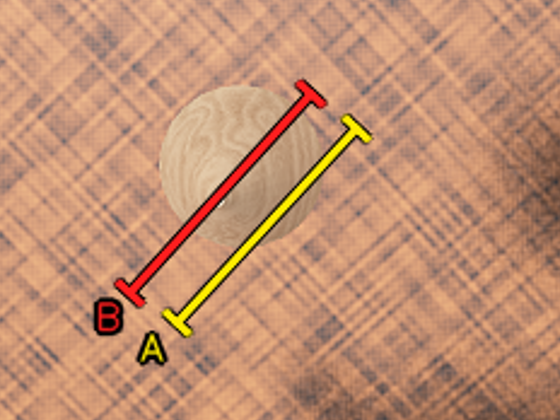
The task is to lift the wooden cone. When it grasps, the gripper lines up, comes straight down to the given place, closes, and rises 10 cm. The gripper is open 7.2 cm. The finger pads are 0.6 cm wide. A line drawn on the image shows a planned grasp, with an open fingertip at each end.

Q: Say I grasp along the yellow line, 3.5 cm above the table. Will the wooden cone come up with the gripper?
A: No
